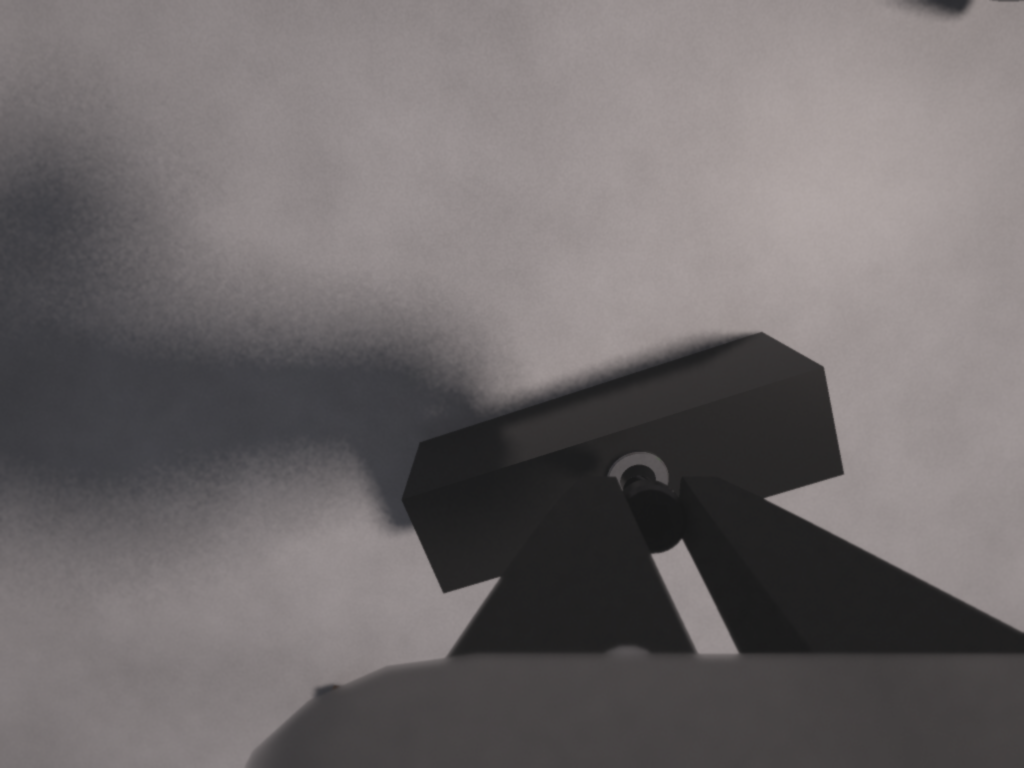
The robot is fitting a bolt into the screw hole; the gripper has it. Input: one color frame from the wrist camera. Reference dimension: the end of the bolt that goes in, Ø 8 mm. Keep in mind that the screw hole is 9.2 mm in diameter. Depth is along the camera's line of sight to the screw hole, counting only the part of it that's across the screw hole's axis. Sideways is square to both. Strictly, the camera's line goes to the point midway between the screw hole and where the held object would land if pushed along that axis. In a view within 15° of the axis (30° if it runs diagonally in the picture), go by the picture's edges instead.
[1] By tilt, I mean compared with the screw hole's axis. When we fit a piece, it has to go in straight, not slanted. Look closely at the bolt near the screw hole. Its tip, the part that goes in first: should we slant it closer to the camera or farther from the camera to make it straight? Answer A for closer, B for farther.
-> A
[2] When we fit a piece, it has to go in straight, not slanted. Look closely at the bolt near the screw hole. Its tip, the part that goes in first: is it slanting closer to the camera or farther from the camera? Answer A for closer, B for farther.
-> B
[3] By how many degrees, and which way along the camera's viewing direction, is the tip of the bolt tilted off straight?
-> 21° away from the camera
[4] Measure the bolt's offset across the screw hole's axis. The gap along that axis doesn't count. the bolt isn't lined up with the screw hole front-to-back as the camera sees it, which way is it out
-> forward, toward the camera
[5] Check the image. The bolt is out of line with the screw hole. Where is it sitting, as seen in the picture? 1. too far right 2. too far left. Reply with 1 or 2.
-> 2
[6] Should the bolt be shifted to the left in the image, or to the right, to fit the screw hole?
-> It should be shifted to the right.
